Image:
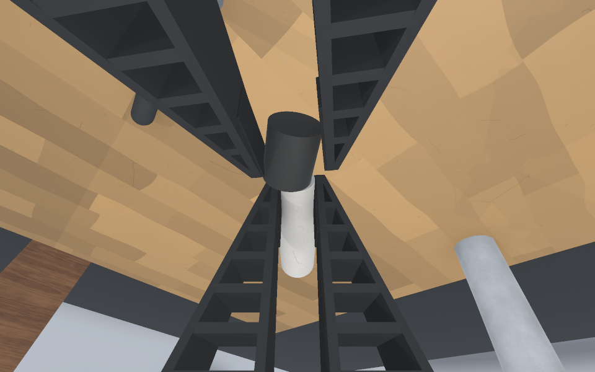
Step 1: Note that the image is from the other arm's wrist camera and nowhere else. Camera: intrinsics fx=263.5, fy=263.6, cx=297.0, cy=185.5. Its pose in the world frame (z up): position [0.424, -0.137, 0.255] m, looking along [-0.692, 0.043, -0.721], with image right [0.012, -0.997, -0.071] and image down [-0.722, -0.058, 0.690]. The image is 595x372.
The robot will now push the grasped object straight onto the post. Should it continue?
No. Tilt the grasped object's back end 10° left and 6° to the near side, pivoting on its leading end. Shift the grasped object 4.7 mm right and 3.6 mm to the far side. Then guide it straight on.
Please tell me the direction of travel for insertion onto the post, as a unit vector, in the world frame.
[-1.00, -0.01, -0.02]
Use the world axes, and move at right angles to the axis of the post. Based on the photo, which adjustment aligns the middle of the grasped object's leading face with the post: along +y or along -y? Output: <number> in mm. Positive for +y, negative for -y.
-4.4
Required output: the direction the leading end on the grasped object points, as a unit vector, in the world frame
[-0.98, 0.14, 0.10]
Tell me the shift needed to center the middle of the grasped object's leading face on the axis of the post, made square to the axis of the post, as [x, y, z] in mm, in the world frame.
[0.1, -4.4, -4.1]
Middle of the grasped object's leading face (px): (286, 176)
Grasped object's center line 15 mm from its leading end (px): (291, 146)
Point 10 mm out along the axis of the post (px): (297, 162)
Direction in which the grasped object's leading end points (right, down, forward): [-0.16, 0.77, 0.61]
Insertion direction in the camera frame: [0.00, 0.71, 0.71]
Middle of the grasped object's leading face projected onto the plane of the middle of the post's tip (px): (287, 184)
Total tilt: 11°
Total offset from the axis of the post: 6.0 mm
